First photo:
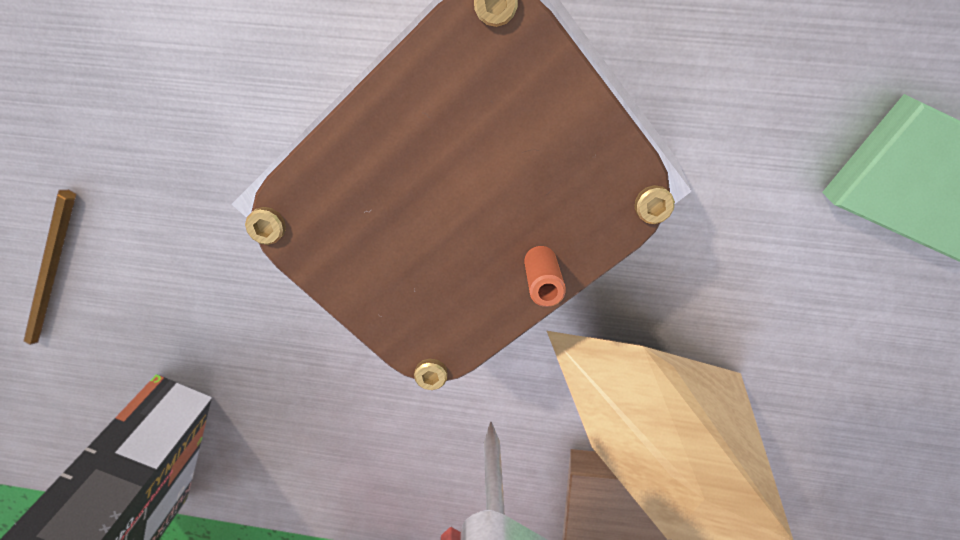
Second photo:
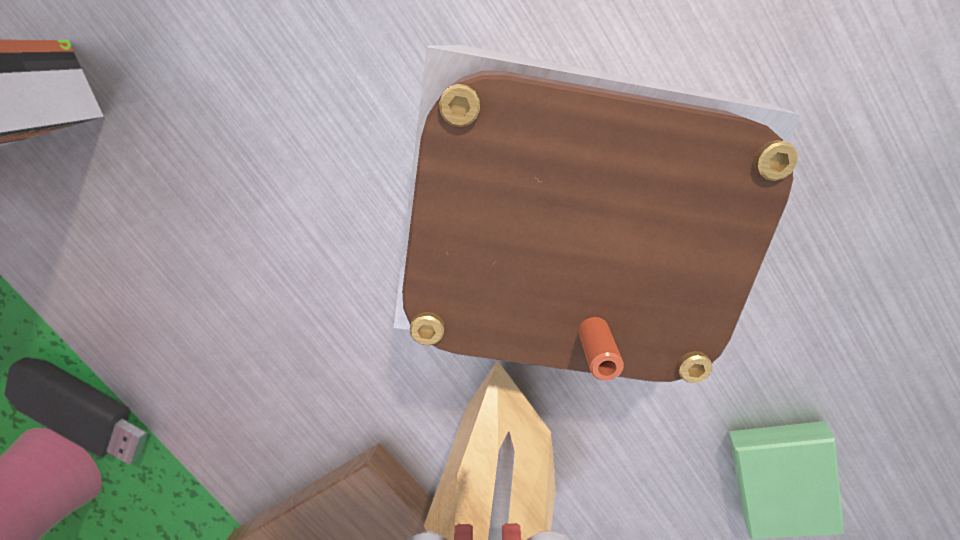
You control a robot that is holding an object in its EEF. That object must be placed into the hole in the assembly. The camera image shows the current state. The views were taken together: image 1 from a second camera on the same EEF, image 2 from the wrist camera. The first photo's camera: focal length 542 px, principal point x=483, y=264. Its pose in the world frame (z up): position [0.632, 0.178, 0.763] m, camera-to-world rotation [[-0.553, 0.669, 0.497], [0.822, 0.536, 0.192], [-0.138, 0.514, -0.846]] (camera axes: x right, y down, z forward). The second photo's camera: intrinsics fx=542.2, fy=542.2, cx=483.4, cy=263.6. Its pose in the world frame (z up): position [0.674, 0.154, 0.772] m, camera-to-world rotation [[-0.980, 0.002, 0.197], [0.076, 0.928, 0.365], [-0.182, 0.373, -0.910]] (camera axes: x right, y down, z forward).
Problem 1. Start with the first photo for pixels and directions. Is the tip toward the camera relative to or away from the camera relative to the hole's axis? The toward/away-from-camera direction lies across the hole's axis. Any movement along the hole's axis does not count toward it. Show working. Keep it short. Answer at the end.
The first photo: tip at x=490, y=422, hole at x=548, y=292
The second photo: tip at x=508, y=432, hole at x=607, y=368
Let g be the gap along the axis, d the offset away from the first photo's camera, and s the offset to the right in the first photo
s ≈ -10.8 mm
In the first photo it looks 16.5 mm out along the axis: 0.47 g + 0.88 d + 0.12 s = 16.5
In the second photo it looks -16.6 mm across the axis (right is positive): -0.91 d + 0.42 s = -16.6
Solving: g = 13.0 mm, d = 13.3 mm
So: Away
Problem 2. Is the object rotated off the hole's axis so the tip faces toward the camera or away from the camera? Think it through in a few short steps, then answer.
Tip at x=490, y=422
10 mm back along its center line: x=494, y=484
If it were straight, that would be at x=491, y=474
The difference has a component of 10.8 px away from the camera
At about 5.83 px/mm, that's 10.8 / 5.83 = 1.9 mm
Its tail end leans asin(1.9 / 10) = 11° that way, so its tip points toward the camera
So: Toward
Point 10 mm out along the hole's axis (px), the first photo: x=555, y=324
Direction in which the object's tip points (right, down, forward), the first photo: [-0.03, -0.57, 0.82]
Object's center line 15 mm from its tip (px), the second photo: x=498, y=528
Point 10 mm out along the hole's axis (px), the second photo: x=621, y=407
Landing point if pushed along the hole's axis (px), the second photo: x=505, y=378
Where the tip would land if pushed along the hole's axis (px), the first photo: x=489, y=369
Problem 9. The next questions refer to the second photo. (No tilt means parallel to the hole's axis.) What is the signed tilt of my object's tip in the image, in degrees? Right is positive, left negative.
9°
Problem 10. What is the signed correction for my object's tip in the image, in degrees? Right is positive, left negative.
-9°
